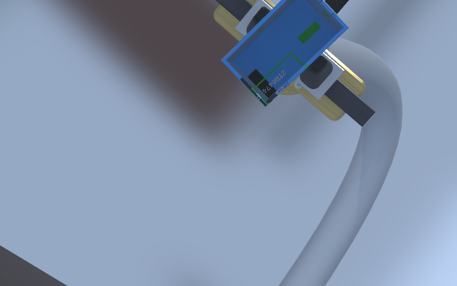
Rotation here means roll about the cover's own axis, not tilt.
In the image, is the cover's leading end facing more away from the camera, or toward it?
Toward

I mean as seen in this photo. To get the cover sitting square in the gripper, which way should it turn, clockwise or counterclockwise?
Counterclockwise
